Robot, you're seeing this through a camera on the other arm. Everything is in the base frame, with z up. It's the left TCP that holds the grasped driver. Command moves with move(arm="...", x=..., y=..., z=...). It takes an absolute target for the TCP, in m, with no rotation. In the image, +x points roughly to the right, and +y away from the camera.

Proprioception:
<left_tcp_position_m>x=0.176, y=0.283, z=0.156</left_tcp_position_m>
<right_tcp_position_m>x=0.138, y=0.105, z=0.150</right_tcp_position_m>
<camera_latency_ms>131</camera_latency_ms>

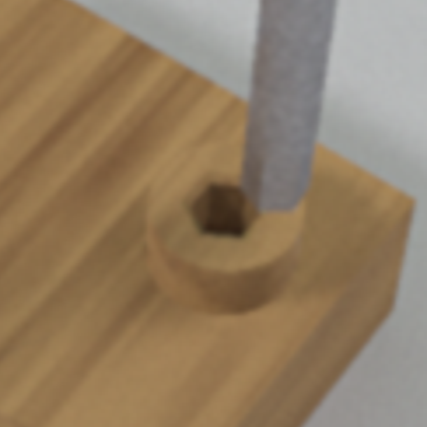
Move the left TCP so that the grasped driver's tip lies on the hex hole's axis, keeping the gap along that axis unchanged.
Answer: move(arm="left", x=0.171, y=0.285, z=0.156)
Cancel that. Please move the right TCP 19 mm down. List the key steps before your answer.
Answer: Now at x=0.138, y=0.105, z=0.150
Move by x=0.000, y=0.000, z=-0.019
x: 0.138 + 0.000 = 0.138
y: 0.105 + 0.000 = 0.105
z: 0.150 - 0.019 = 0.131
Answer: move(arm="right", x=0.138, y=0.105, z=0.131)
